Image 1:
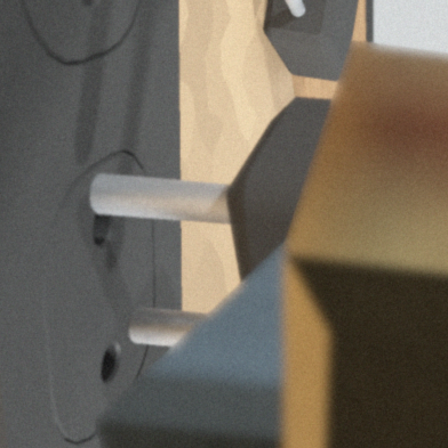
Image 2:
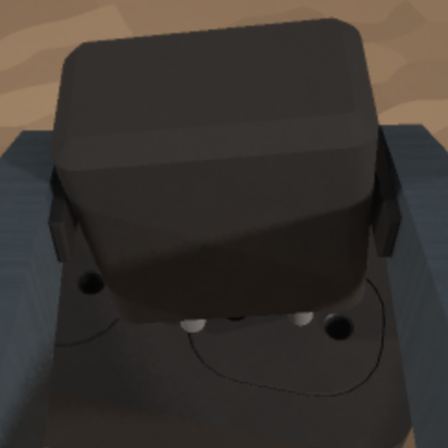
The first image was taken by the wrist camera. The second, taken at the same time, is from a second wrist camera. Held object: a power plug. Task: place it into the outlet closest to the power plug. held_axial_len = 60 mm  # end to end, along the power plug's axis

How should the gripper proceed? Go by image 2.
Tilt the power plug's tail end 4.8 degrees right, pivoting on its leading end. Twist it 13.2 degrees clockwise, as seen from its tail end. Shift the power plug 7 mm right and 3 mm farther from the camera. Then guide it straight in.

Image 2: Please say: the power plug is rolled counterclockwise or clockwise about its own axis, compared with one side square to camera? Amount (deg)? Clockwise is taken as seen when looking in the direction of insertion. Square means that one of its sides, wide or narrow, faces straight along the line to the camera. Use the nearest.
5.5 degrees clockwise
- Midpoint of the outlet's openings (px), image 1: (107, 296)
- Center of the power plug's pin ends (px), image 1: (116, 262)
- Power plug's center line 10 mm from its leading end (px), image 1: (200, 270)
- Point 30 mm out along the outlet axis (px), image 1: (349, 332)
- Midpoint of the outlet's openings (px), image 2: (286, 317)
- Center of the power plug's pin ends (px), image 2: (246, 319)
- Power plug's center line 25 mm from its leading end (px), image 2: (234, 241)
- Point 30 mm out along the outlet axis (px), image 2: (295, 220)
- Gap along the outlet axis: 3 mm
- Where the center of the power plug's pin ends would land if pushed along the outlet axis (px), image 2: (246, 327)
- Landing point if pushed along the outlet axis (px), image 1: (91, 259)
